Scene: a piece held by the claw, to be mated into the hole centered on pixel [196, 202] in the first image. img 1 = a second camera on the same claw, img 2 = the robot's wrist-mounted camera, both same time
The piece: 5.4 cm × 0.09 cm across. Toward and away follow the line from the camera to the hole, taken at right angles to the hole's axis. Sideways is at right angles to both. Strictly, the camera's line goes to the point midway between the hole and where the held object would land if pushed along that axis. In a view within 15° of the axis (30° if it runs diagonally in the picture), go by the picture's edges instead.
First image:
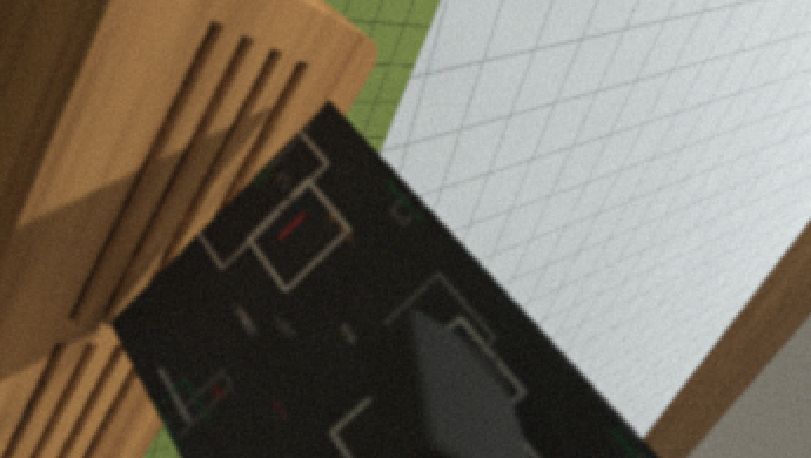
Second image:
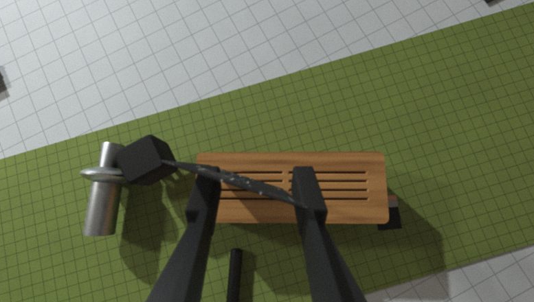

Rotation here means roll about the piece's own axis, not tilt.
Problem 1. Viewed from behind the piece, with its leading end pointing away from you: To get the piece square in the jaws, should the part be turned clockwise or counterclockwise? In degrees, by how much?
18° counterclockwise
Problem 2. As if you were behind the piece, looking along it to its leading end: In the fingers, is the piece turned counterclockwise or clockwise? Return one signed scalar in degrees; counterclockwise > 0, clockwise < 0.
-18
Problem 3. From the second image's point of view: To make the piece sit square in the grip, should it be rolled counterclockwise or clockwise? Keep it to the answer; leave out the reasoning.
Counterclockwise
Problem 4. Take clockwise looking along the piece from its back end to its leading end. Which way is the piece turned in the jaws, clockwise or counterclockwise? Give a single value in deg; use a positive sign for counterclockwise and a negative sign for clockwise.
-18
